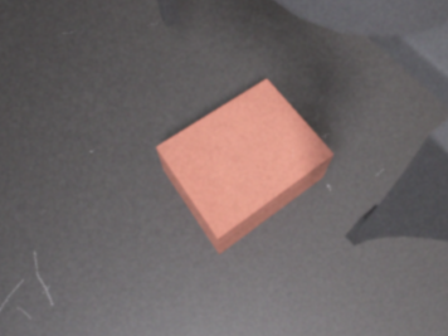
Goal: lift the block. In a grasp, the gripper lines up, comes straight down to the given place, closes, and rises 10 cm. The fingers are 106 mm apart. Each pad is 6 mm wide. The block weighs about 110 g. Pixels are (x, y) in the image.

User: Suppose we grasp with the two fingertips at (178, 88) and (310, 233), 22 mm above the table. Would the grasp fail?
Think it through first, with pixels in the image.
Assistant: Way in: clear.
The fingers overlap it by 11 mm from their tips.
Width at the pads: 54 mm
Once gripped, the pads press on it about 5° from head-on.
Weight: about 110 g
Center of mass: (244, 163), 1 mm horizontally from the middle of where it's gripped
The pads can hold that.
Answer: No
